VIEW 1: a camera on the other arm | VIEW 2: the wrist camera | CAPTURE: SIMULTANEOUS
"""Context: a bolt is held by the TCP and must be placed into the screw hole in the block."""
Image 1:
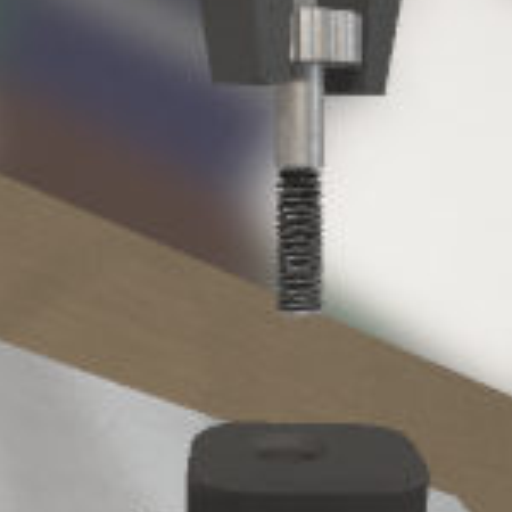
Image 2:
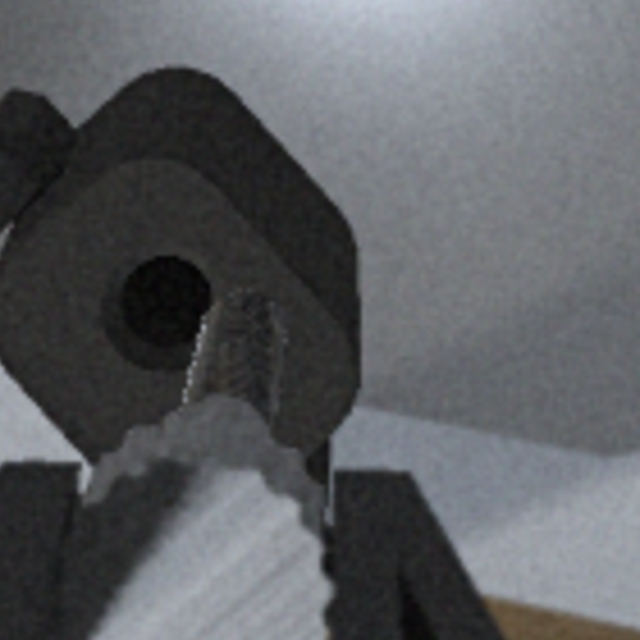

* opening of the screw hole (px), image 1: [286, 446]
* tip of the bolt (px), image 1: [299, 311]
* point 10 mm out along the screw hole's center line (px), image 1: [290, 363]
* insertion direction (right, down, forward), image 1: [-0.02, 0.99, 0.15]
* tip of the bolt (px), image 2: [245, 331]
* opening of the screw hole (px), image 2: [165, 308]
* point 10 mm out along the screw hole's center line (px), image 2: [153, 364]
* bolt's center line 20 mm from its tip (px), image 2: [218, 464]
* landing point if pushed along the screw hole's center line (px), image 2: [253, 254]
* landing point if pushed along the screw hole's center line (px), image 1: [295, 426]
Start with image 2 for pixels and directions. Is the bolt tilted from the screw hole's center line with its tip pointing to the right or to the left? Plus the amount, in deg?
2 deg right
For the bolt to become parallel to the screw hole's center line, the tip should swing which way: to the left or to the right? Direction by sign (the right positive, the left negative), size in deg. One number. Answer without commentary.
-2
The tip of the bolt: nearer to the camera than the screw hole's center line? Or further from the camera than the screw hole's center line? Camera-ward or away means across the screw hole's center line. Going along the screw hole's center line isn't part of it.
nearer
